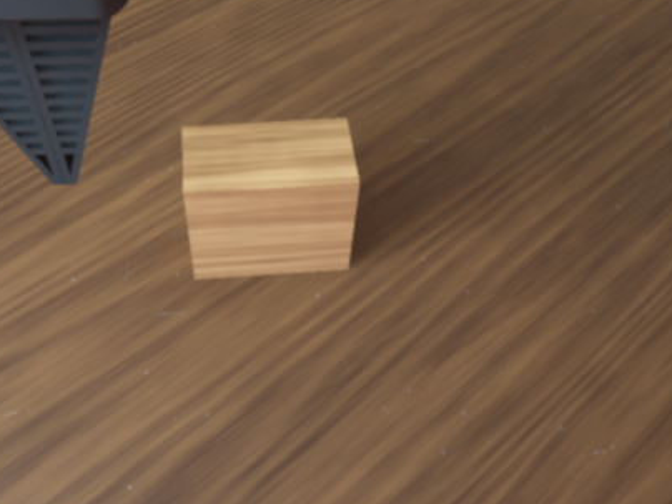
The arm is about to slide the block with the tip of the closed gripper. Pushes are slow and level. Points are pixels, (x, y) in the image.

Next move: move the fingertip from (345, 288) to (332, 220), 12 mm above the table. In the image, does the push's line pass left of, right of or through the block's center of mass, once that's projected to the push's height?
Right of it

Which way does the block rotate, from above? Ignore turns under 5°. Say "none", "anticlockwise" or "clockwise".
anticlockwise
